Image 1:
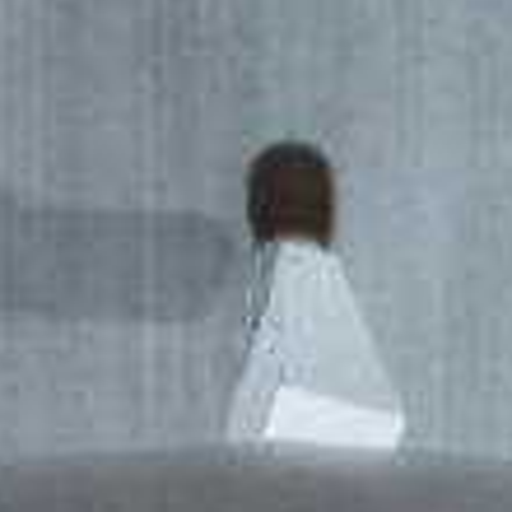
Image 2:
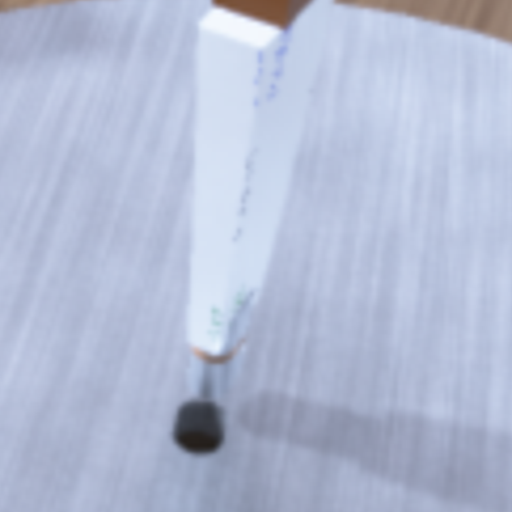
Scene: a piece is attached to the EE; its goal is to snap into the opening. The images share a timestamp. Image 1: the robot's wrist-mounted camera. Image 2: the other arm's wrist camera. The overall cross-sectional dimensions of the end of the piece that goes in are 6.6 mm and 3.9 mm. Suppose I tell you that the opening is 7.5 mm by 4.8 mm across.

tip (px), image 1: (284, 289)
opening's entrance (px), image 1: (290, 206)
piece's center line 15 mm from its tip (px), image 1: (284, 379)
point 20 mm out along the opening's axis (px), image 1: (290, 319)
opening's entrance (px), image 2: (200, 426)
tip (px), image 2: (213, 377)
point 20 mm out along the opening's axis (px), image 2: (228, 258)
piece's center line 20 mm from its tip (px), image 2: (242, 206)
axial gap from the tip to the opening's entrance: 2.9 mm
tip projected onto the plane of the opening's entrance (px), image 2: (209, 400)
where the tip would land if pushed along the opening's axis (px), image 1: (284, 273)
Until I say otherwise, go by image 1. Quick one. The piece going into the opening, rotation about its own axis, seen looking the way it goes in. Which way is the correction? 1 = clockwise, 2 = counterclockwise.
2
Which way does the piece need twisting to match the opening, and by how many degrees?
Counterclockwise, 16°
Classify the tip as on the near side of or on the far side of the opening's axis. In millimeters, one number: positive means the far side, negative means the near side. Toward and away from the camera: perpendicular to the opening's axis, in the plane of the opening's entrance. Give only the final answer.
3.8
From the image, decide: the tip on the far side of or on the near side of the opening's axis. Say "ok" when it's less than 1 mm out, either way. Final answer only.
far side
